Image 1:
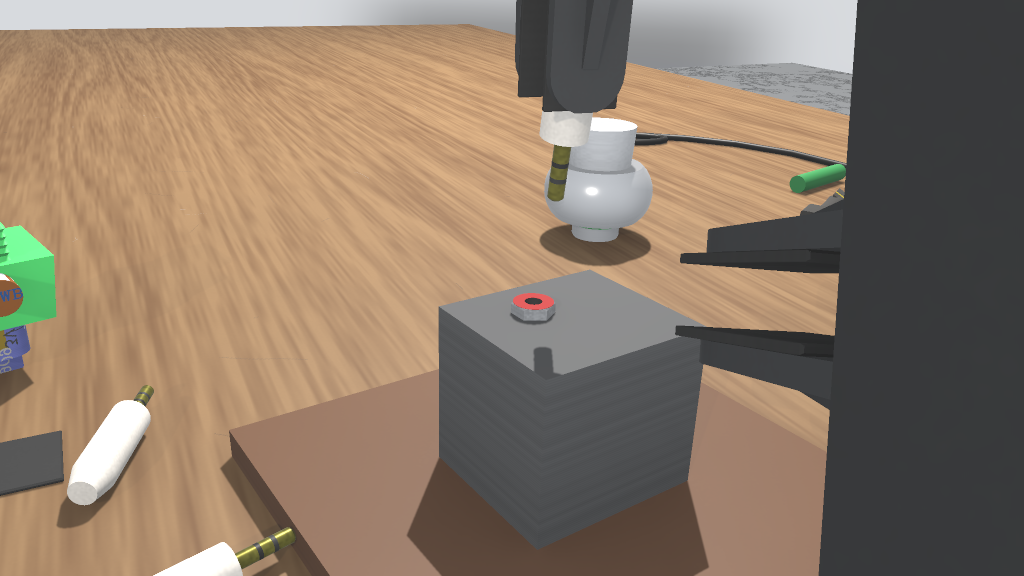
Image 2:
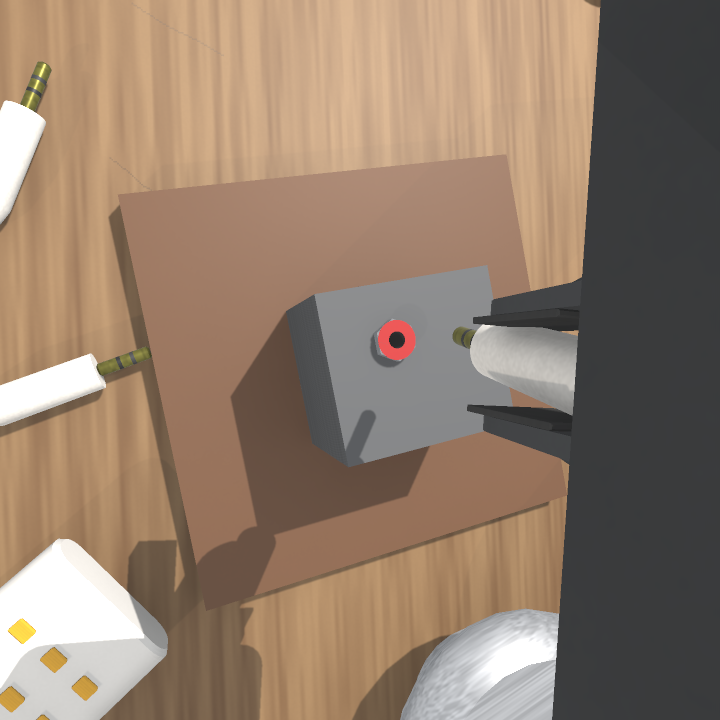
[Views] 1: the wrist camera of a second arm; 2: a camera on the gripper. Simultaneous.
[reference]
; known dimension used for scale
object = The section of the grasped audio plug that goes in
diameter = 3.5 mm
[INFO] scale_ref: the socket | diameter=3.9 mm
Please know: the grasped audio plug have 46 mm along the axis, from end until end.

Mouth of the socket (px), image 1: (533, 301)
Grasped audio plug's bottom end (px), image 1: (555, 198)
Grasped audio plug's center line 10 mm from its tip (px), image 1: (561, 154)
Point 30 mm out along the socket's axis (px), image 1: (539, 166)
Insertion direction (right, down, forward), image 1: [-0.03, 0.92, 0.39]
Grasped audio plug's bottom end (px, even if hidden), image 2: (459, 335)
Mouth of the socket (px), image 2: (397, 339)
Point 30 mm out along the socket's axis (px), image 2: (458, 332)
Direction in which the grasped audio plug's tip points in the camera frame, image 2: [-0.27, -0.19, 0.94]
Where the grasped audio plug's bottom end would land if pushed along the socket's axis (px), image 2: (413, 340)
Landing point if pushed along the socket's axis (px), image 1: (549, 299)
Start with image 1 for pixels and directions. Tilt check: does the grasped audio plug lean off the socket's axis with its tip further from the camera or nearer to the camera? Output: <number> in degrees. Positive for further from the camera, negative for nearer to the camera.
11
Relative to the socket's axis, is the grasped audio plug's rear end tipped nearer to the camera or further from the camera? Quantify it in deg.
11° nearer
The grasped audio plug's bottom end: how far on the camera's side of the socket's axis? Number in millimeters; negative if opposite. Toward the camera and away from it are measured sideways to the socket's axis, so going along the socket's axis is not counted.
-1.6
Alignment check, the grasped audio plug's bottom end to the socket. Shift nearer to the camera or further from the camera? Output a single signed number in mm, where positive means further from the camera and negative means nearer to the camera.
-1.6
